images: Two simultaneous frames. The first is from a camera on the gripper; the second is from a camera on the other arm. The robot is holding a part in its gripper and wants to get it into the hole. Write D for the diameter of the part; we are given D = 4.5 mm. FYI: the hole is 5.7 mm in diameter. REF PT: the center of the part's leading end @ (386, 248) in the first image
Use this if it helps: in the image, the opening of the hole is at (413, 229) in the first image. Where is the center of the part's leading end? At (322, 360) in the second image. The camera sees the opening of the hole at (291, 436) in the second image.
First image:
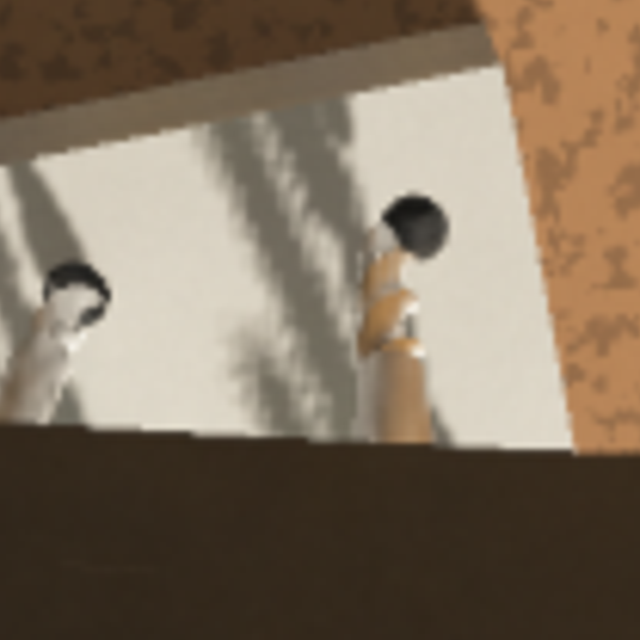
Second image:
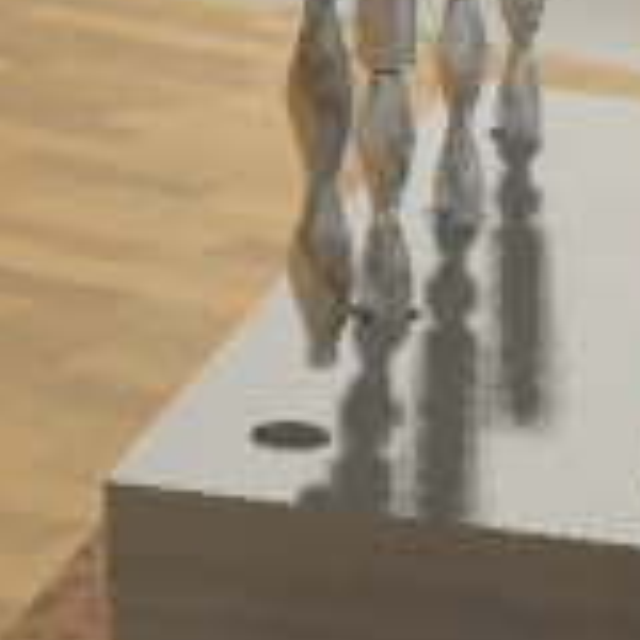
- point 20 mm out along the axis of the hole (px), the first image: (420, 294)
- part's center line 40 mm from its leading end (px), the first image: (392, 412)
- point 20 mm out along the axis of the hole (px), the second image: (287, 141)
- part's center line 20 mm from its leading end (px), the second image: (320, 55)
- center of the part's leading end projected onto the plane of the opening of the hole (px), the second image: (322, 441)
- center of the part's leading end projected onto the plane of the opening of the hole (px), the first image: (385, 230)
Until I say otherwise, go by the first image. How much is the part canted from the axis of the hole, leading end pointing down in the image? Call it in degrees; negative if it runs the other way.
0
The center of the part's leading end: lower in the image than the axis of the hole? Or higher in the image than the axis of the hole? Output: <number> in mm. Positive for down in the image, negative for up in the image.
0
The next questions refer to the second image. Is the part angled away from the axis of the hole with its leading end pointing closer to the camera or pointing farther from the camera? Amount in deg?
0 degrees
